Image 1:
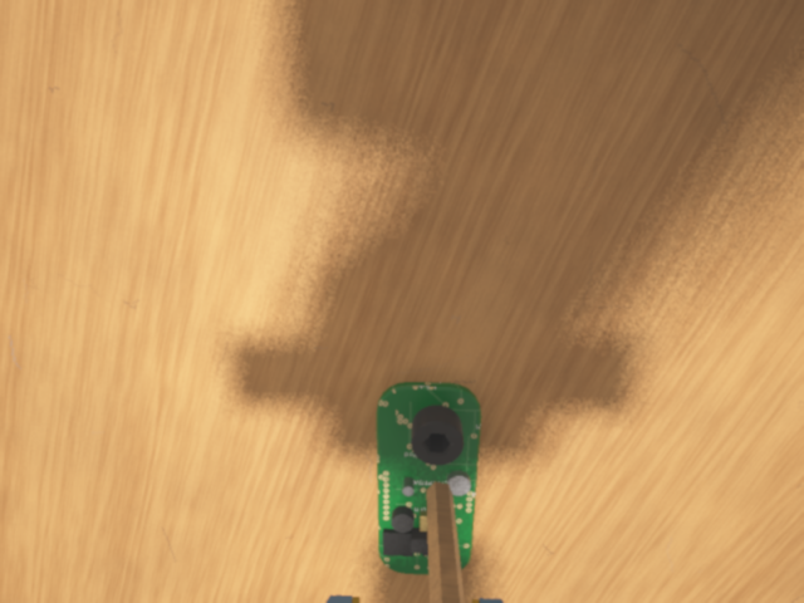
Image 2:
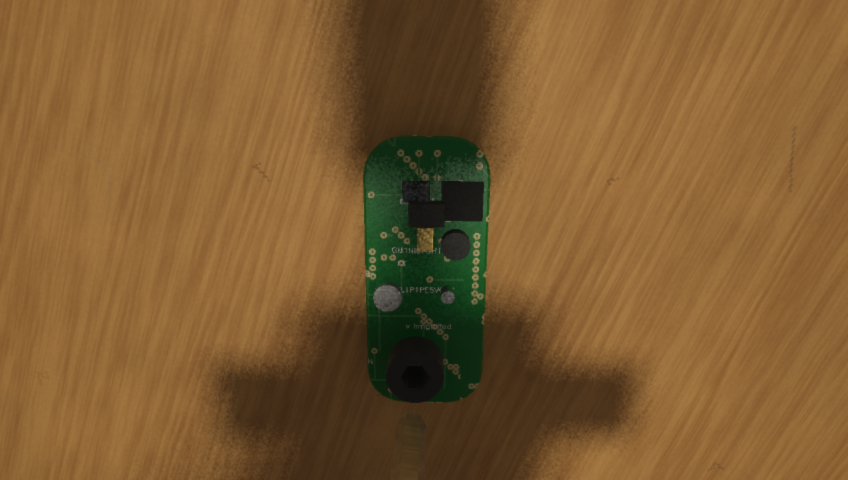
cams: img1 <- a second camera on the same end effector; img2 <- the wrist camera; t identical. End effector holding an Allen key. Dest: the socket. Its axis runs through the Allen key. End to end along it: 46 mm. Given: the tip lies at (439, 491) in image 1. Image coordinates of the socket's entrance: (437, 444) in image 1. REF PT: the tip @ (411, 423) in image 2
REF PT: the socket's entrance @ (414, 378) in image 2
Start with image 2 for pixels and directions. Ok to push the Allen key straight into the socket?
Not yet. Turn the Allen key 9 degrees anticlockwise, as seen from its rear end. Then guide it straight in.
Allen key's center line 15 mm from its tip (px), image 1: (442, 539)
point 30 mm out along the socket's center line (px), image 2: (409, 458)
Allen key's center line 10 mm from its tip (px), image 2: (409, 455)
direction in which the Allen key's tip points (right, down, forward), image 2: [0.03, -0.30, 0.95]
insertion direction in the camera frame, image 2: [0.02, -0.27, 0.96]
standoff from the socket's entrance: 18.7 mm
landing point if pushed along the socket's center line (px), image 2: (414, 378)
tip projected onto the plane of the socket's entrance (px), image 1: (437, 444)
